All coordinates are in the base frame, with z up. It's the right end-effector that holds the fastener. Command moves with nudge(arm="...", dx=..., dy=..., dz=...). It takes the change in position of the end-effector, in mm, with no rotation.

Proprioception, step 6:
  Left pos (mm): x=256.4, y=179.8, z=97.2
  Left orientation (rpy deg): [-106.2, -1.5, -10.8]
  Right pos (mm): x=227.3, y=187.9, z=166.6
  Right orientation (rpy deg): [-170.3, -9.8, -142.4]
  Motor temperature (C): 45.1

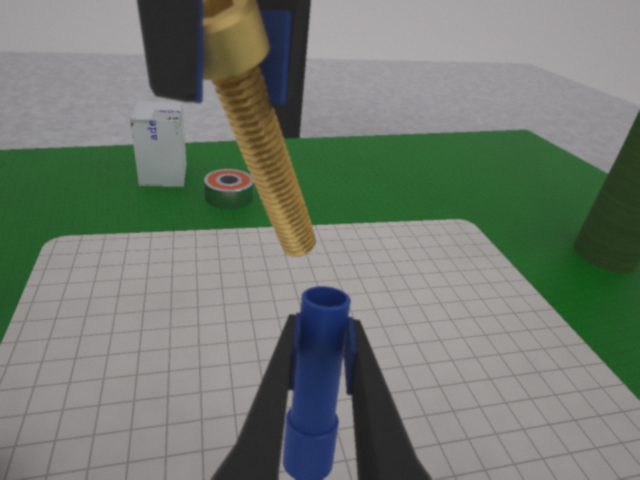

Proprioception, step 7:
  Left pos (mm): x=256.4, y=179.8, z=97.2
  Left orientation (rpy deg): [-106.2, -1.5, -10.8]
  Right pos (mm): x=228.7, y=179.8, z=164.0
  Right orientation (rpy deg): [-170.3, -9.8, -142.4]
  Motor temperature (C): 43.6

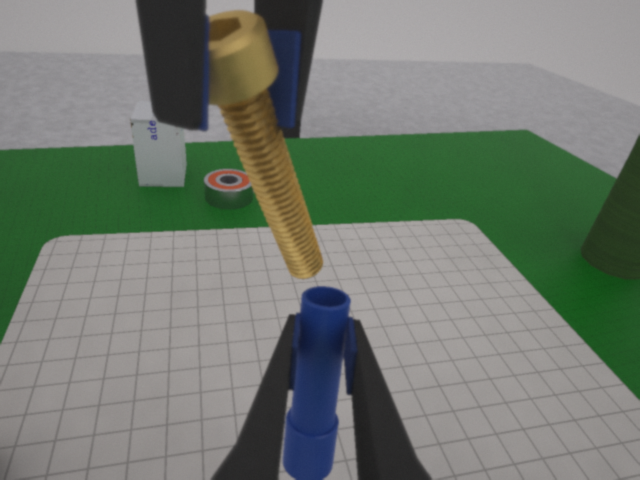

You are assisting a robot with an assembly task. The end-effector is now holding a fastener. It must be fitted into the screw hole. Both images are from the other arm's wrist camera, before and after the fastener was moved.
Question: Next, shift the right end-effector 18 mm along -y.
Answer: nudge(arm="right", dx=0.0, dy=-18.0, dz=0.0)
